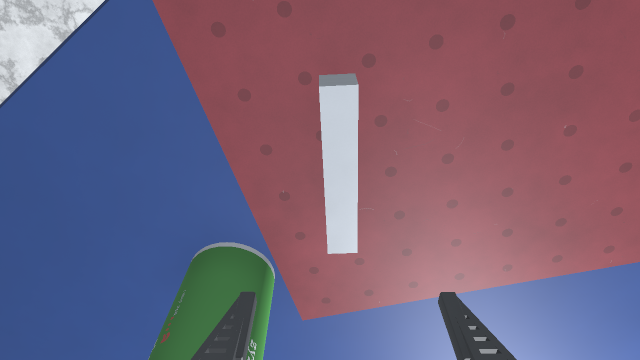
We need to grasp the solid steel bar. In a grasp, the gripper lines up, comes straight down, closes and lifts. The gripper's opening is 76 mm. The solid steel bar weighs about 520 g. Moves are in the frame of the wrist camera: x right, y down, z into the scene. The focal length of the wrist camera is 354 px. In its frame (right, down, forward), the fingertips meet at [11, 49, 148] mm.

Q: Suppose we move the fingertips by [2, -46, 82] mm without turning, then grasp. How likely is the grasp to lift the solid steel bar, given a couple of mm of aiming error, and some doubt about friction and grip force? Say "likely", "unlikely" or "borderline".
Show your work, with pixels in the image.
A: Open fingertips: [281, 184] and [399, 183]
Their height above the table: 27 mm
Way in: clear.
Between the pads: nothing. They close 3 mm short of it.
Answer: unlikely
